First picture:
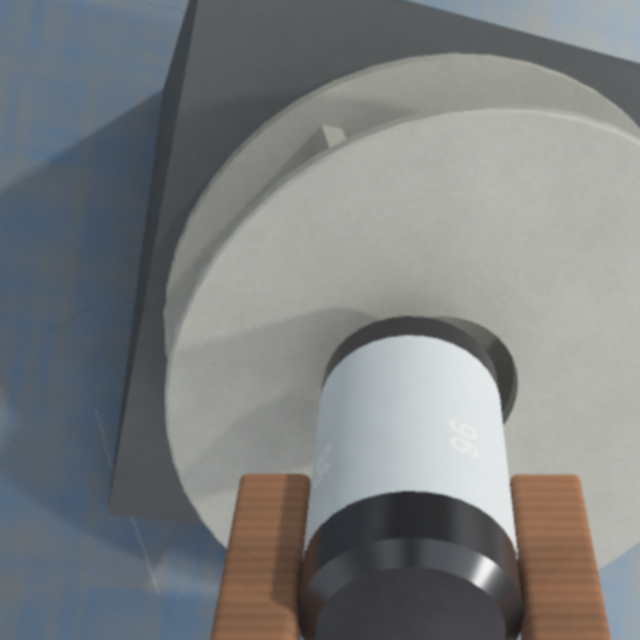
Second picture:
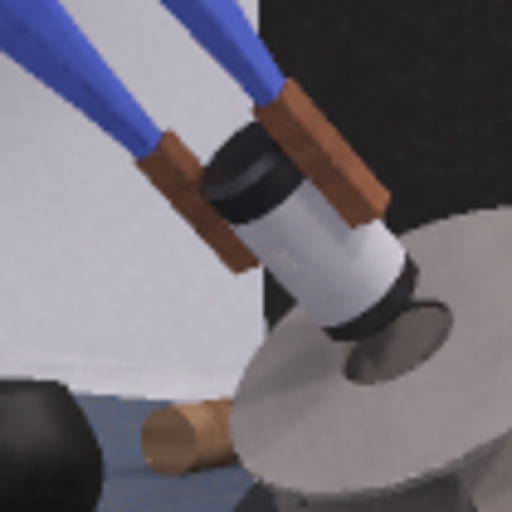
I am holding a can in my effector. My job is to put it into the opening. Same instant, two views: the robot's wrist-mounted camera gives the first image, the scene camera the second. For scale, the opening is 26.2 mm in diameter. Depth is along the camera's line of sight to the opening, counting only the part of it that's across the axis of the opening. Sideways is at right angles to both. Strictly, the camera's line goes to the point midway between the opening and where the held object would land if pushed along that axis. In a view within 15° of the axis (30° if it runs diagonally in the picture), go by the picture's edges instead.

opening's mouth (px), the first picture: [429, 396]
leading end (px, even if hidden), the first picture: [410, 382]
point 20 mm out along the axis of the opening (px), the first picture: [460, 481]
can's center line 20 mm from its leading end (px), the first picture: [410, 477]
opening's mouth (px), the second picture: [395, 341]
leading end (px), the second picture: [378, 306]
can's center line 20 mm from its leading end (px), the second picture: [319, 239]
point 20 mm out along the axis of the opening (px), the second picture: [352, 267]
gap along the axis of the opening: 5 mm
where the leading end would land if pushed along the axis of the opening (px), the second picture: [388, 324]
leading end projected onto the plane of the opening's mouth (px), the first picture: [403, 363]
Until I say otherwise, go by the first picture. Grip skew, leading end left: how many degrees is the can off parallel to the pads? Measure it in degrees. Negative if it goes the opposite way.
0
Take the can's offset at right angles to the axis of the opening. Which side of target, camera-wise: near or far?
Near.
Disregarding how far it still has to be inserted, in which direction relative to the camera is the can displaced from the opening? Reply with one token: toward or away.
toward
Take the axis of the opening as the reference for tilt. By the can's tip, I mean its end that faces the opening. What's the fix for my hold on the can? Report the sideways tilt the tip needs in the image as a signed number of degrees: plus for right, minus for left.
-11°
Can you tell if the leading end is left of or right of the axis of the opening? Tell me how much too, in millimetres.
2 mm left
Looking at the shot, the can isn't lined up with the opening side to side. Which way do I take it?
Right
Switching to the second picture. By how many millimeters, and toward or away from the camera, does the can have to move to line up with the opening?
7 mm toward the camera.
